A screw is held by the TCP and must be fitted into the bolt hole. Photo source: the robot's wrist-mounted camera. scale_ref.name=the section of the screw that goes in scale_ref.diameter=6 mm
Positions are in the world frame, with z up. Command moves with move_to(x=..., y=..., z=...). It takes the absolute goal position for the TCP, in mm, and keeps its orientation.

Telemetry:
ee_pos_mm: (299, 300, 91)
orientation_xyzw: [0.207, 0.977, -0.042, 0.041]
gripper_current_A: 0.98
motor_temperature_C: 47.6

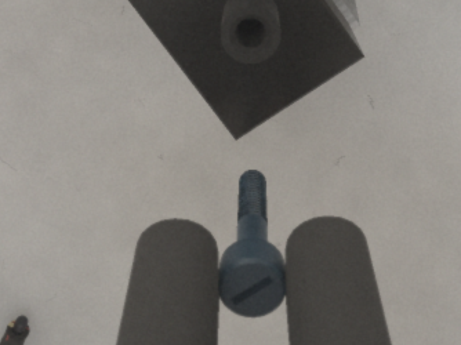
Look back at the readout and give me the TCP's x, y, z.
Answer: (299, 300, 91)
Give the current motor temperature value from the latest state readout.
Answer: 47.6 C
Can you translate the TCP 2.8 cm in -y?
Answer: move_to(x=299, y=272, z=91)
